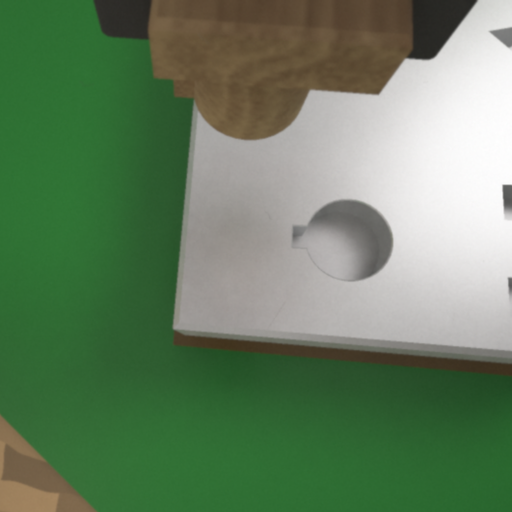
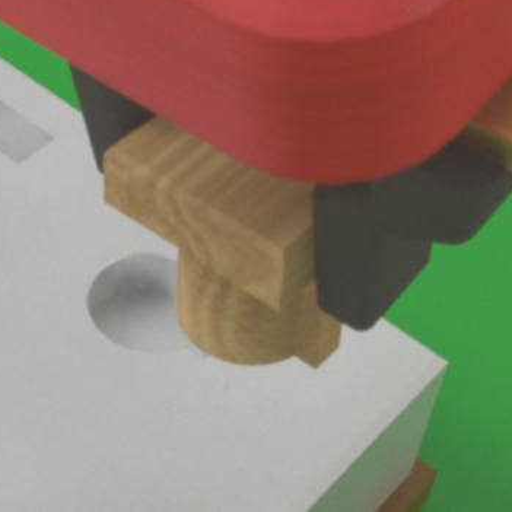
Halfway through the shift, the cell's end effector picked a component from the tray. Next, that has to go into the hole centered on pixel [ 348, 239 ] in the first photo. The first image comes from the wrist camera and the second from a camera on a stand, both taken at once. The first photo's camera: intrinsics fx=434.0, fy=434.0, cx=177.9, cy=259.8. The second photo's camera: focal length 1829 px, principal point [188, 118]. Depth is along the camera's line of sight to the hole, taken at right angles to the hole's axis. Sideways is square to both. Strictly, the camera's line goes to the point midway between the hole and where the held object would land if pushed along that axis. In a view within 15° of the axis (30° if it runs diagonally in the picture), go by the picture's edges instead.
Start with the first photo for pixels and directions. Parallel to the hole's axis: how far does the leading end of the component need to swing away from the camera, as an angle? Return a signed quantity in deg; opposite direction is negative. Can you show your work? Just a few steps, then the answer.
If it were straight, the component would be seen about 33° from end-on
It's seen about 34° from end-on
Its tail end leans 34 - 33 = 1° further from the camera, so its leading end points nearer to the camera
Answer: 1
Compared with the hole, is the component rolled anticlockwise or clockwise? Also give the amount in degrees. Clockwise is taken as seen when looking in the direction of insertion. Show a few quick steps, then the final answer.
Across its leading end, its midline runs from [190, 88] to [306, 97]
Matched to the hole, that would run from [190, 89] to [306, 97]
So it's rolled about 1° clockwise
Answer: clockwise, 1°
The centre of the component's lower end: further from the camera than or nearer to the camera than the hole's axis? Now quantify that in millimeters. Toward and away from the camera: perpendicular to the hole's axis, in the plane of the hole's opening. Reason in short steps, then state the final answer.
The first photo: leading end at [248, 93], hole at [348, 239]
The second photo: leading end at [248, 314], hole at [151, 301]
Let g be the gap along the axis, d the offset away from the first photo's camera, and s the offset to the right in the first photo
s ≈ -34.3 mm
In the first photo it looks 7.8 mm out along the axis: 0.36 g + 0.86 d + 0.35 s = 7.8
In the second photo it looks 0.3 mm out along the axis: 0.64 g - 0.45 d + 0.62 s = 0.3
Solving: g = 38.5 mm, d = 6.9 mm
Answer: further, 6.9 mm
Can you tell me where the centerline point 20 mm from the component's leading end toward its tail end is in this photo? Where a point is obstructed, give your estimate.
[265, 17]
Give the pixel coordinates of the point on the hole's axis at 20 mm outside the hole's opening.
[372, 216]
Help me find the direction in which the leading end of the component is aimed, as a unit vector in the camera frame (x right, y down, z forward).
[0.02, 0.22, 0.98]
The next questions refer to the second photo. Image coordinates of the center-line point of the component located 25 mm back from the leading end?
[259, 194]
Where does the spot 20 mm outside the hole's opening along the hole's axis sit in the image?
[162, 226]
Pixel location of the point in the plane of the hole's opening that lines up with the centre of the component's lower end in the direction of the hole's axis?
[217, 462]
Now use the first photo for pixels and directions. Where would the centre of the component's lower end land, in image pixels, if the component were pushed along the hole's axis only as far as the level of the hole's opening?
[241, 171]
